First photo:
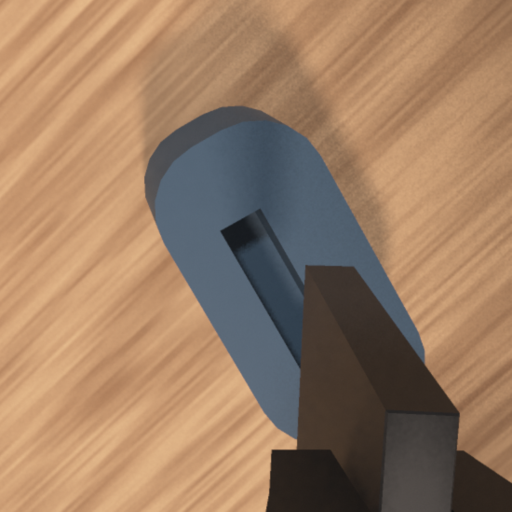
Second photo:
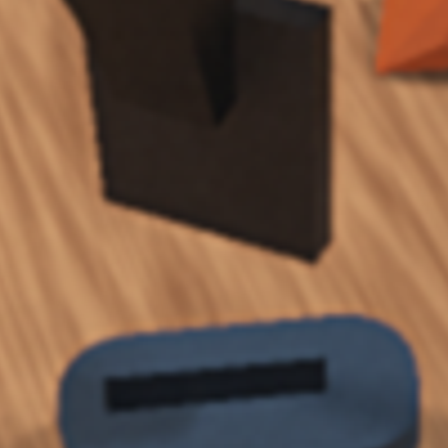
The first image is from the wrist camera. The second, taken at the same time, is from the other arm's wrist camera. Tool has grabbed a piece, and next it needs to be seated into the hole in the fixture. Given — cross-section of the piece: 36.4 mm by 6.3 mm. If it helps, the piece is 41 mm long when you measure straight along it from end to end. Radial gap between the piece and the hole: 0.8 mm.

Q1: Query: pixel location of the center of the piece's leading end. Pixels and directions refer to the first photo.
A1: (322,391)
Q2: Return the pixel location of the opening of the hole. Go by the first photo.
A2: (292,309)
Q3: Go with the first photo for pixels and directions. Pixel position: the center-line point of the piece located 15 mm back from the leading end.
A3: (346,448)
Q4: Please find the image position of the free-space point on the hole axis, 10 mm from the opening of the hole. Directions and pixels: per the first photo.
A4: (307,331)
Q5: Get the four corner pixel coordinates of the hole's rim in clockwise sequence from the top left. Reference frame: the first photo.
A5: (219,230), (260,208), (362,386), (322,407)
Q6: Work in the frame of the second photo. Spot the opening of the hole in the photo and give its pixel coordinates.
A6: (216,384)
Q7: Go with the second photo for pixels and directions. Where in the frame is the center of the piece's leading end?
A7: (216,222)
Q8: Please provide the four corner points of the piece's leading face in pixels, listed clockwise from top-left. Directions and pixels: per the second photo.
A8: (122,179), (332,243), (315,268), (102,203)
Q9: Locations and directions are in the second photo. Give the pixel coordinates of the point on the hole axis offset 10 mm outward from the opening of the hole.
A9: (211,346)
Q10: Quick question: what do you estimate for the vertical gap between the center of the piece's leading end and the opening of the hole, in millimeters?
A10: 34
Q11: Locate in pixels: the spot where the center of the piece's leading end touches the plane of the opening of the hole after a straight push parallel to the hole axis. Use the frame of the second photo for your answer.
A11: (232,367)
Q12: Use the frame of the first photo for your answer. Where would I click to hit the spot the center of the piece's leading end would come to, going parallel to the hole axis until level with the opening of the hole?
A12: (266,305)
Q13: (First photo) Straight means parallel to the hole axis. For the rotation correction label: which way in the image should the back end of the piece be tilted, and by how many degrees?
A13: Right, 5°
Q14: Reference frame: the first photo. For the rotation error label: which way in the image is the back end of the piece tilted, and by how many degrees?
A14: Left, 5°
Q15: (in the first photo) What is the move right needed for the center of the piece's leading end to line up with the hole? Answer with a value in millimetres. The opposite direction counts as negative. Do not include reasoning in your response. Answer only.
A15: 5
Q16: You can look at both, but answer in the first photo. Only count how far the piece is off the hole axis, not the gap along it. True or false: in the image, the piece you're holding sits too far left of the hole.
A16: True
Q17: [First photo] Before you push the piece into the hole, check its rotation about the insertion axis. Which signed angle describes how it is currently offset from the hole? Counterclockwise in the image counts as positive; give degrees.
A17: -30°
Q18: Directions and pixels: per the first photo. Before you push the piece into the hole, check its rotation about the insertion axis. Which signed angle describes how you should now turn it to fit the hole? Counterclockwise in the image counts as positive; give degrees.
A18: +30°
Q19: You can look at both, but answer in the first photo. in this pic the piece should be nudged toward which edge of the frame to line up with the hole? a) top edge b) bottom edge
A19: b
